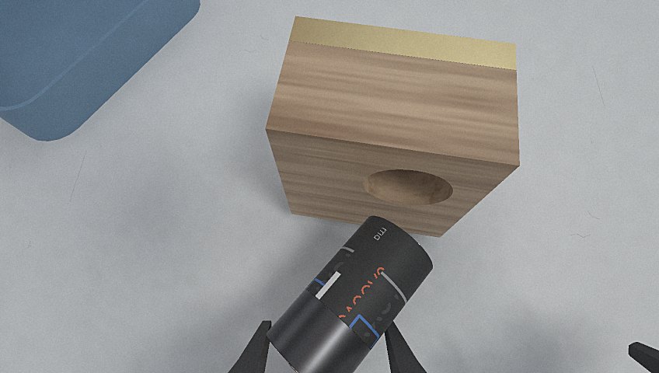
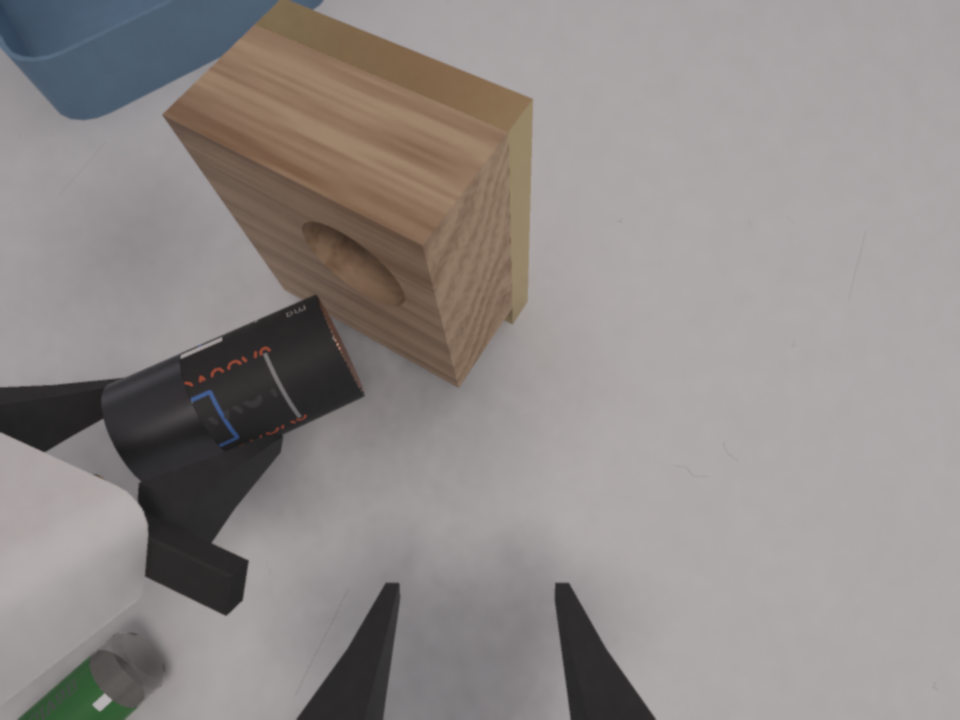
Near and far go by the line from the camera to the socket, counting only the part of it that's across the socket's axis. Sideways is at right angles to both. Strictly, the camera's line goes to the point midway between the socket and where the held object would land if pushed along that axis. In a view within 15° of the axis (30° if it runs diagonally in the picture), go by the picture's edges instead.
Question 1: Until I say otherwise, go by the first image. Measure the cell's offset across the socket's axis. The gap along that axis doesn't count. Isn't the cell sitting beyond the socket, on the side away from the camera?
Yes
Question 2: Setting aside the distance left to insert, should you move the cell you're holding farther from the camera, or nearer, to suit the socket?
Nearer
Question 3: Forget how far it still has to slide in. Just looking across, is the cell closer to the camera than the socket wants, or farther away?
farther away
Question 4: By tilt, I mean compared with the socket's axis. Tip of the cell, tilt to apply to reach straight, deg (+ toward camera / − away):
6°
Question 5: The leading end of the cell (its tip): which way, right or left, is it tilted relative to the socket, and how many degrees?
Right, 31°
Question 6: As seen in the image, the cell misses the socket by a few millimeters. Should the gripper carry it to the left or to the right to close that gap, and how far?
To the right, 1 mm
